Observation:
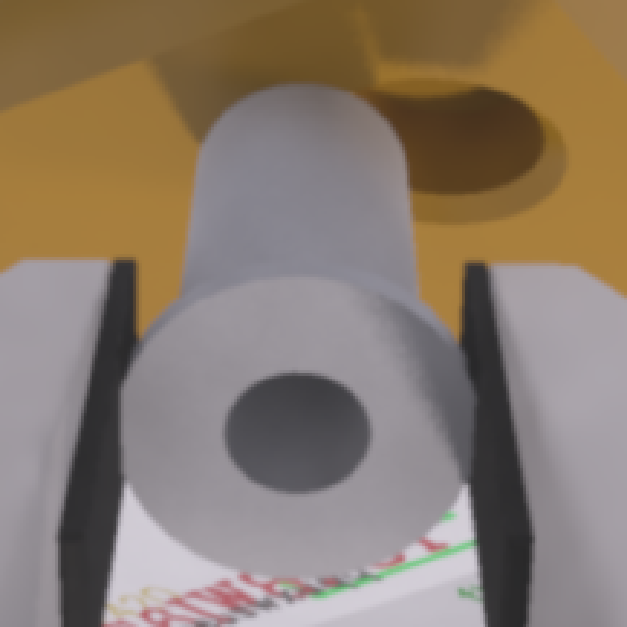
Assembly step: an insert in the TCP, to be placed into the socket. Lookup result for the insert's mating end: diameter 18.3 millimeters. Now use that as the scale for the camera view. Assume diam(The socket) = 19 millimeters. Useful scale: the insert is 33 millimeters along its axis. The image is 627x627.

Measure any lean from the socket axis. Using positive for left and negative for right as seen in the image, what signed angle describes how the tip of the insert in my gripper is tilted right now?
5°

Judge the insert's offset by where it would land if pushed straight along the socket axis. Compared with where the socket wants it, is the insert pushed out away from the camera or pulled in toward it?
Pulled in

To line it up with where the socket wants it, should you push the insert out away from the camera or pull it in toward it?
Push out

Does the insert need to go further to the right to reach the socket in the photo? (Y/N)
Y

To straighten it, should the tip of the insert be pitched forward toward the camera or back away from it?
The tip should be pitched forward toward the camera.
